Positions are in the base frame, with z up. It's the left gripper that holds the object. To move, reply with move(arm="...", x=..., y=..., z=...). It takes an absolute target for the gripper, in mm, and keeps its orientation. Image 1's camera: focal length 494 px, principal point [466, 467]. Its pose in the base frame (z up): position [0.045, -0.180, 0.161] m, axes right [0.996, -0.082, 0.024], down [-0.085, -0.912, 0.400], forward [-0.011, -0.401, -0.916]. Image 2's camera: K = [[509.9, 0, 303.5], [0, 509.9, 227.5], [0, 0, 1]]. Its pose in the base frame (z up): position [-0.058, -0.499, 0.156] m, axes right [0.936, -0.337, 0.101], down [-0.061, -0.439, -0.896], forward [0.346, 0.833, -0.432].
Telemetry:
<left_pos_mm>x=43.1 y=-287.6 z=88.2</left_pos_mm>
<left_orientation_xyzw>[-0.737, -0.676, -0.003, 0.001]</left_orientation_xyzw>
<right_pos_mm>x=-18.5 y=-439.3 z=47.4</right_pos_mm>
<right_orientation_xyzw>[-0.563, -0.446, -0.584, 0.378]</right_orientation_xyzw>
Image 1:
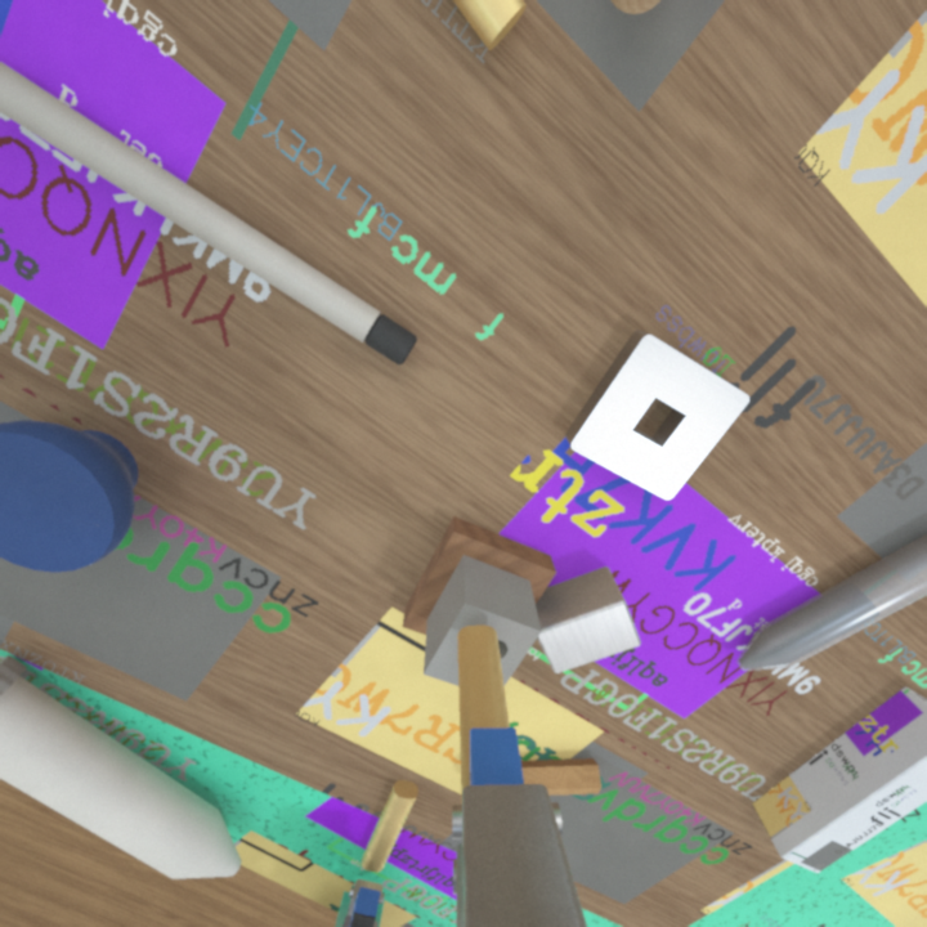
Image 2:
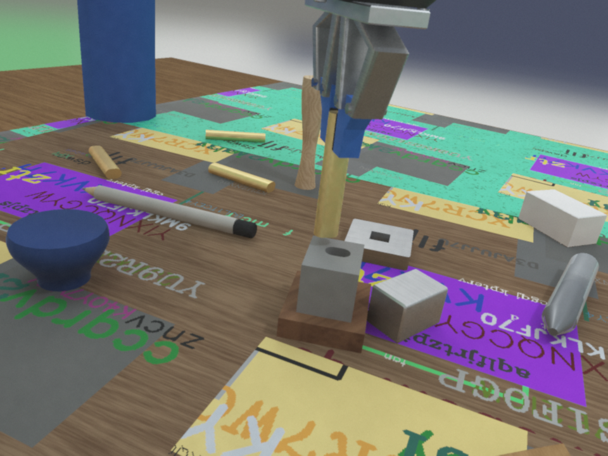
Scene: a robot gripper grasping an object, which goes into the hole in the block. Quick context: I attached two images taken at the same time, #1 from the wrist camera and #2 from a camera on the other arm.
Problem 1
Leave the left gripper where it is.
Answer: move(arm="left", x=43.1, y=-287.6, z=88.2)

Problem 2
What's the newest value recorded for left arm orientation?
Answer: [-0.737, -0.676, -0.003, 0.001]

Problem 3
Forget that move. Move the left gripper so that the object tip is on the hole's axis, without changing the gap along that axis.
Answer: move(arm="left", x=46.3, y=-297.5, z=88.2)
